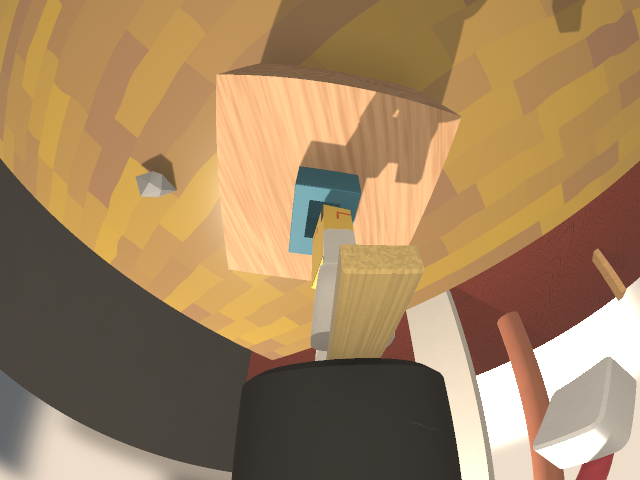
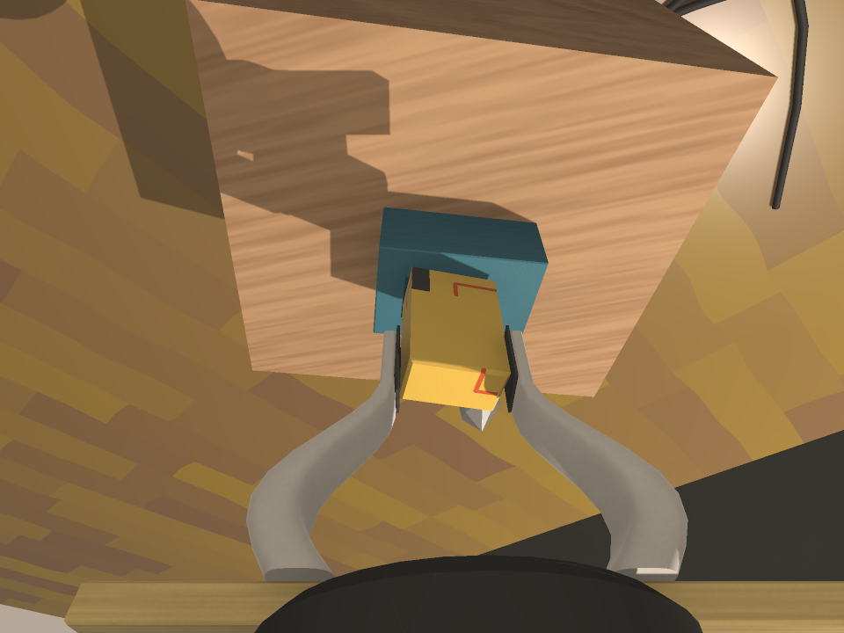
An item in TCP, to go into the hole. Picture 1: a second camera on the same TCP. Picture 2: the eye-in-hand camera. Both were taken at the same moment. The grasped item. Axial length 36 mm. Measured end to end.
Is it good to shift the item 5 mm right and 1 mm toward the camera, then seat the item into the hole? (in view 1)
No. That move goes the wrong way. Turn the item 5° counterclockwise, as seen from its rear end. Move the item 5 mm left and 1 mm toward the camera. Then guide it straight in.

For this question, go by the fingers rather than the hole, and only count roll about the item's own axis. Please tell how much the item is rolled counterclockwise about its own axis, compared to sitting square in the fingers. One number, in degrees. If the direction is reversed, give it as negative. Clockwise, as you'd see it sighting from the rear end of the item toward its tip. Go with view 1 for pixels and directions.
-12
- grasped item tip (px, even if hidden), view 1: (330, 224)
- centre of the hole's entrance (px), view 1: (321, 221)
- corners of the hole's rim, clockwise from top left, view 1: (309, 199), (340, 204), (331, 240), (304, 237)
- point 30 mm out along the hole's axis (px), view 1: (319, 261)
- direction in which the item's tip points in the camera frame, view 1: [0.00, -0.66, 0.75]
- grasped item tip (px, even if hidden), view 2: (447, 291)
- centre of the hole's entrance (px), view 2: (445, 301)
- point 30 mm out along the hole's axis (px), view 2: (448, 380)
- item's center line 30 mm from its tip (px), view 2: (452, 368)
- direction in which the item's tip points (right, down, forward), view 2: [0.00, -0.66, 0.75]
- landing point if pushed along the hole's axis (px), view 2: (447, 288)
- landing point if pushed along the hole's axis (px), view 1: (330, 222)

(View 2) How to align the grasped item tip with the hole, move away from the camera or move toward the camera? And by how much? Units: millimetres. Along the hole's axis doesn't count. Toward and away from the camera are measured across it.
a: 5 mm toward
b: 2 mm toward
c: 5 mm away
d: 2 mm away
c
